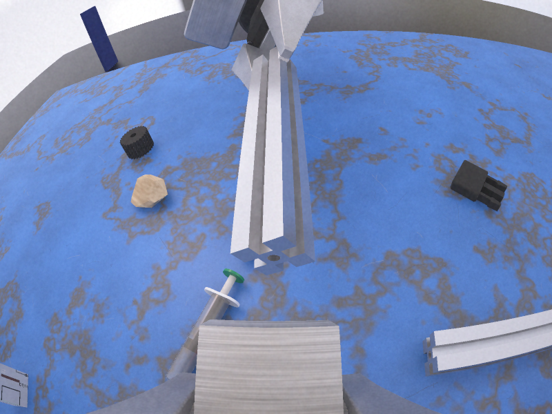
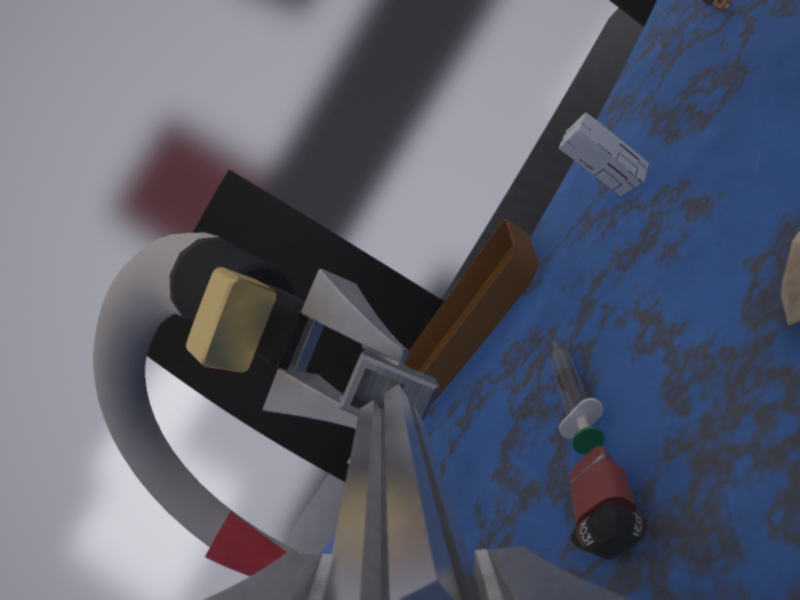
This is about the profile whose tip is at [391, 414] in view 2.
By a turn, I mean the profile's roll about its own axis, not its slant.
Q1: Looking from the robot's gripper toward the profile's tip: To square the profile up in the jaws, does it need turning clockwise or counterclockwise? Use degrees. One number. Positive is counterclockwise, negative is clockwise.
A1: -31
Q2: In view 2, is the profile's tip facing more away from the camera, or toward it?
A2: away
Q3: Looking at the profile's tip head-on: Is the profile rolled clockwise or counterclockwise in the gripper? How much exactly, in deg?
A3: 31 degrees clockwise
